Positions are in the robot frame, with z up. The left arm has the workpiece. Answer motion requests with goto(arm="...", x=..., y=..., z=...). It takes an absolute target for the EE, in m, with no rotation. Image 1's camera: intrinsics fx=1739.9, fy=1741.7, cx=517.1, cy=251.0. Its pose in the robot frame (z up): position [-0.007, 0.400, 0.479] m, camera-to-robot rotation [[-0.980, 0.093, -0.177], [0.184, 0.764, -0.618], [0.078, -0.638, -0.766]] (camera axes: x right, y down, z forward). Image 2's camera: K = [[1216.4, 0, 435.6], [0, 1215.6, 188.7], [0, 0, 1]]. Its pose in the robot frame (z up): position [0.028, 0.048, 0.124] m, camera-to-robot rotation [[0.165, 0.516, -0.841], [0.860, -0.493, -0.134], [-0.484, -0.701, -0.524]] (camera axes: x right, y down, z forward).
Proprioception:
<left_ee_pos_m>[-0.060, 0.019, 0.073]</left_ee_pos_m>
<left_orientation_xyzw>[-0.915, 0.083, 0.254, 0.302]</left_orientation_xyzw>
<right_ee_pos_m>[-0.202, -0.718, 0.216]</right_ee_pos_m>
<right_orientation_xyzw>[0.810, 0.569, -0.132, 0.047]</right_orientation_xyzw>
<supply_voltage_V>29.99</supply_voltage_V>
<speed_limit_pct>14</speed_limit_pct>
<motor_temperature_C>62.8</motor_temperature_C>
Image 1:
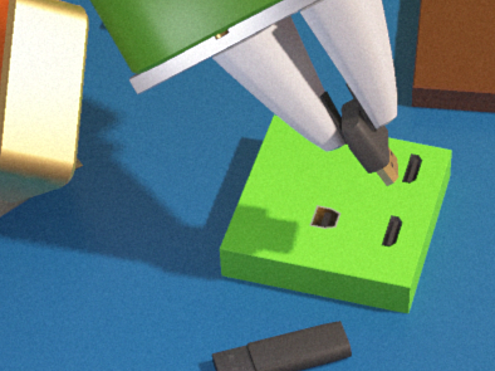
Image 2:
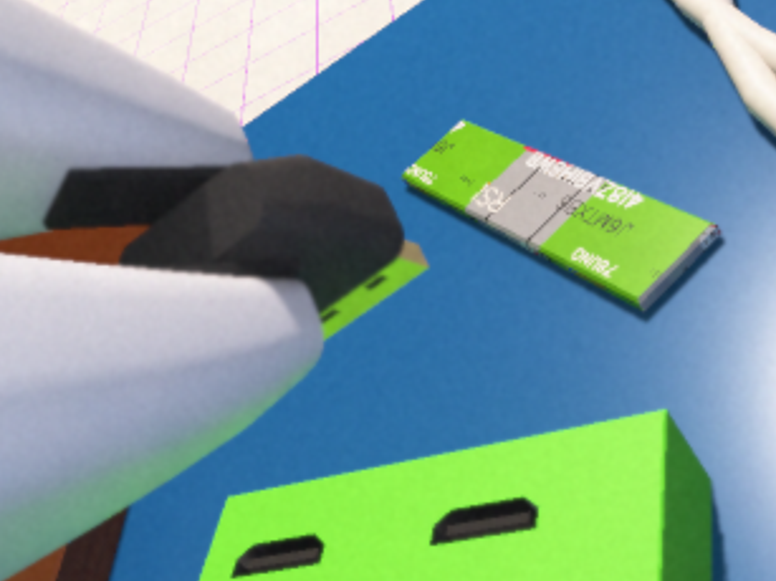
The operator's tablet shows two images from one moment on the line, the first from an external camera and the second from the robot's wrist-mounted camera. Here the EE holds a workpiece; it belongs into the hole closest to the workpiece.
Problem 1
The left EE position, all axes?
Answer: [-0.060, 0.019, 0.073]

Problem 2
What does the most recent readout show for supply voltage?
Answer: 29.99 V

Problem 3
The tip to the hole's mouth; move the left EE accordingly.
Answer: goto(arm="left", x=-0.062, y=0.012, z=0.034)

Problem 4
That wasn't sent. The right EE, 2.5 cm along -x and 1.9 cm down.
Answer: goto(arm="right", x=-0.227, y=-0.718, z=0.197)
